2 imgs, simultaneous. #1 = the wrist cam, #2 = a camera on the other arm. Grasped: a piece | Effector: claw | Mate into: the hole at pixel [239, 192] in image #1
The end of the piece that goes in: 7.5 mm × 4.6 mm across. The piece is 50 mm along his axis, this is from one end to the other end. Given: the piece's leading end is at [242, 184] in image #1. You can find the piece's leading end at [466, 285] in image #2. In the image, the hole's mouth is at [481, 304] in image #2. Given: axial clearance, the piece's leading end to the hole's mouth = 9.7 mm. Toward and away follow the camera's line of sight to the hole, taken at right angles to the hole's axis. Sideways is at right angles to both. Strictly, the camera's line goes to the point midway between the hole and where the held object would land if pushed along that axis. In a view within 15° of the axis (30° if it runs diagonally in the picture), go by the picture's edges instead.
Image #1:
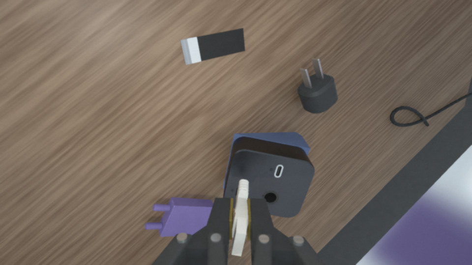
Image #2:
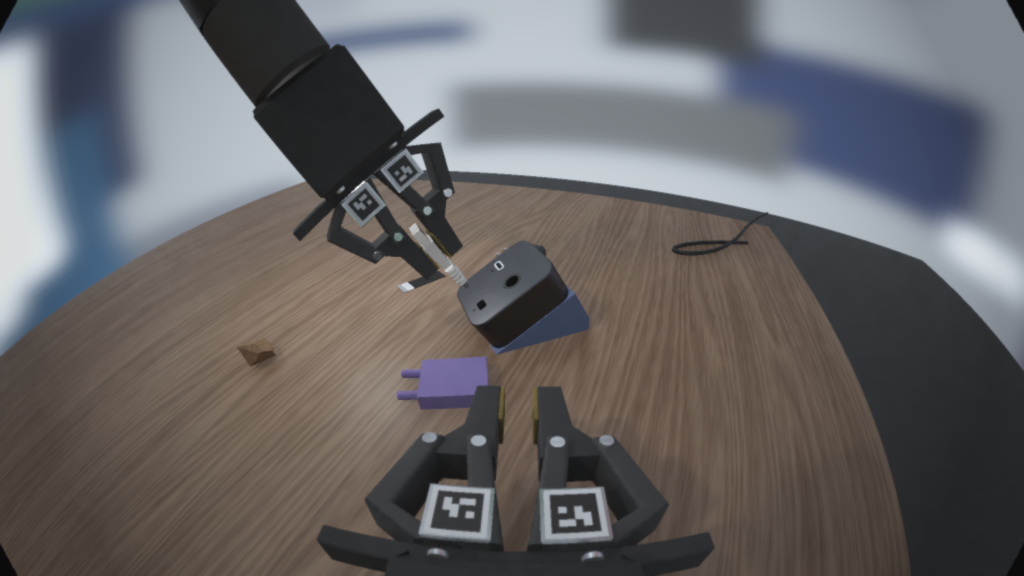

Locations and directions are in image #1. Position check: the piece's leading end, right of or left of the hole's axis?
right
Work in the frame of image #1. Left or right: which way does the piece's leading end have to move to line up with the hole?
left
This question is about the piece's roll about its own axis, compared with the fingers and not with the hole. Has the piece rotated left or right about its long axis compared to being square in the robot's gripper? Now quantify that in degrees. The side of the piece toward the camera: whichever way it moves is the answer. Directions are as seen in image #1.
Unclear from this view: somewhere between 5° right and 33° right. A closer look or another angle would help.
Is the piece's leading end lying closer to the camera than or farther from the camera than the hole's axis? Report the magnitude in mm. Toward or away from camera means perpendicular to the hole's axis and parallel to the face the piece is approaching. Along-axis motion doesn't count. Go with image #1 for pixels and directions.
closer, 13 mm
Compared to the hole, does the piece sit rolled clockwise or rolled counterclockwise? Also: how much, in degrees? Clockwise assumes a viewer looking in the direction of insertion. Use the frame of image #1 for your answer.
Hard to tell from this view: somewhere between 14° clockwise and 15° counterclockwise. I'd look again from closer, or from another side.
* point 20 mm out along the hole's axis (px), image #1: [239, 210]
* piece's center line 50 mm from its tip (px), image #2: [414, 229]
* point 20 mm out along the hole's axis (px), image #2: [463, 283]
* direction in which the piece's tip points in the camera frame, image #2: [0.52, 0.62, 0.59]
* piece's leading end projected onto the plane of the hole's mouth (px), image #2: [474, 295]
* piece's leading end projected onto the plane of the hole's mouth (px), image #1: [242, 177]
